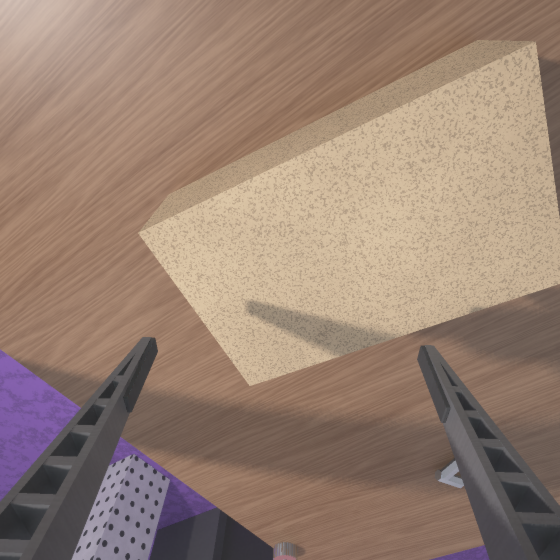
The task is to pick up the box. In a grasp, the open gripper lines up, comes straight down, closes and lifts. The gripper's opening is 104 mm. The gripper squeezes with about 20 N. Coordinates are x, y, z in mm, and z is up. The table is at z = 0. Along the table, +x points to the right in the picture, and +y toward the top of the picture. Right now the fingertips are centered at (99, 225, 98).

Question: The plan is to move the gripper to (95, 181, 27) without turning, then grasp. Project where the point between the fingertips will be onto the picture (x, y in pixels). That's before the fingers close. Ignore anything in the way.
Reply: (281, 325)

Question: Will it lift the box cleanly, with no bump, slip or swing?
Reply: No.

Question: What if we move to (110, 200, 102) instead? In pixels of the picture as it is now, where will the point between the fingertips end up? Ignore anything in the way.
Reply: (312, 398)

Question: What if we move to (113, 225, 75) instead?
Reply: (319, 313)
